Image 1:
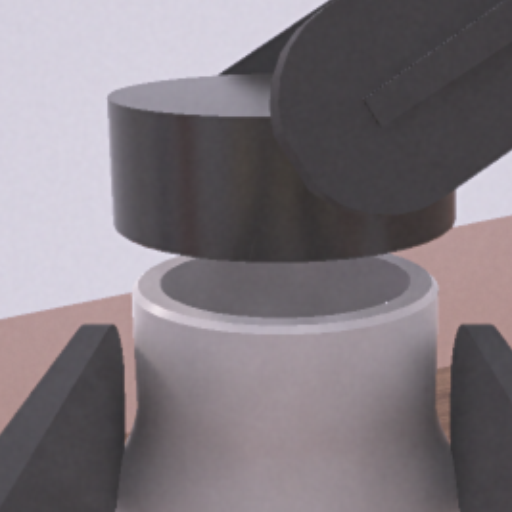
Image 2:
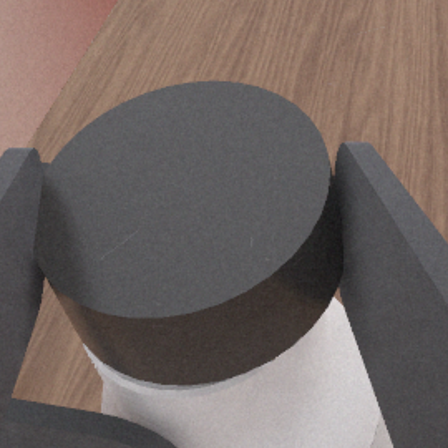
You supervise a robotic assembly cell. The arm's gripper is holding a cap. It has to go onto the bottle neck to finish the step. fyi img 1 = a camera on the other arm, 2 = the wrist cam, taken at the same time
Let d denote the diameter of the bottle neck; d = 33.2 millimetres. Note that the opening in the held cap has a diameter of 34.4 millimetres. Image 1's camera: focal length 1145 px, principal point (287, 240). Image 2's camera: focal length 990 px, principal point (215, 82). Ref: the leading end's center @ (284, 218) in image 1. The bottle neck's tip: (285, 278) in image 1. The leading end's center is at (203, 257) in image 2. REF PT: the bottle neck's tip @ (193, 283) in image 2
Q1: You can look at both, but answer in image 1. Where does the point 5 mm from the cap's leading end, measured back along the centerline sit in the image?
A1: (283, 174)

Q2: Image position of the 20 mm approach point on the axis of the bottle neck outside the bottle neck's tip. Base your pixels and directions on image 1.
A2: (283, 95)

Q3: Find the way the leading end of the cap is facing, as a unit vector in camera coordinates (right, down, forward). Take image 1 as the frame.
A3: [0.01, 0.97, 0.25]

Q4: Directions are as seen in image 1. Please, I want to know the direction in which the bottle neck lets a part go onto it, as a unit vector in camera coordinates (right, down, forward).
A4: [0.01, 0.97, 0.25]

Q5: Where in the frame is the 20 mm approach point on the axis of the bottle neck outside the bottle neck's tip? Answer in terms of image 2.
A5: (153, 185)

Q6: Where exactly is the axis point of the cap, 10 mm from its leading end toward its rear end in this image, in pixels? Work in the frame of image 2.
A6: (184, 207)

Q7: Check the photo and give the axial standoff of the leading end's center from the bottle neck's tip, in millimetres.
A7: 6.1 mm

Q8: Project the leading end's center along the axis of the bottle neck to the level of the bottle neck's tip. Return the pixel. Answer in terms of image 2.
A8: (214, 285)

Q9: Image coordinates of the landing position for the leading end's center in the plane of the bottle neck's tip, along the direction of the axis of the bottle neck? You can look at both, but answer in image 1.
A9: (285, 271)

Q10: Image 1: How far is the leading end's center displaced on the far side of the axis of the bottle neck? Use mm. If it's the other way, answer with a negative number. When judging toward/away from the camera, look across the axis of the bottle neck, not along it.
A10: 3.0

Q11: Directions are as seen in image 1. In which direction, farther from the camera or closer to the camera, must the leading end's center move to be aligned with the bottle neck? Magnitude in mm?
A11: Closer, 3.0 mm

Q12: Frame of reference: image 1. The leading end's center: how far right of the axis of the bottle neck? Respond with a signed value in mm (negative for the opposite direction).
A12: 0.0
